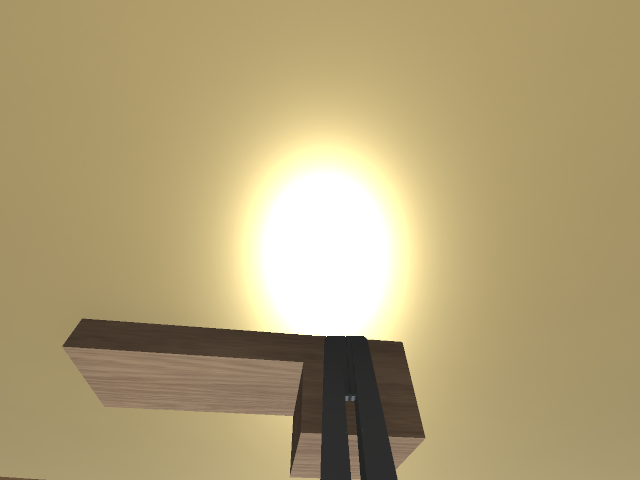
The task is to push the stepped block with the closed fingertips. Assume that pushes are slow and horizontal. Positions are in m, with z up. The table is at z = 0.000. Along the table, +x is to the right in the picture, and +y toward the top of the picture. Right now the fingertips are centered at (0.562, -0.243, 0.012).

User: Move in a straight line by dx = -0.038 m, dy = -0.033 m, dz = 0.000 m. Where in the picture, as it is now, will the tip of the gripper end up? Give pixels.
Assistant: (258, 381)

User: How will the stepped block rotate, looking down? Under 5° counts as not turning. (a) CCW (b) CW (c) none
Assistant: a
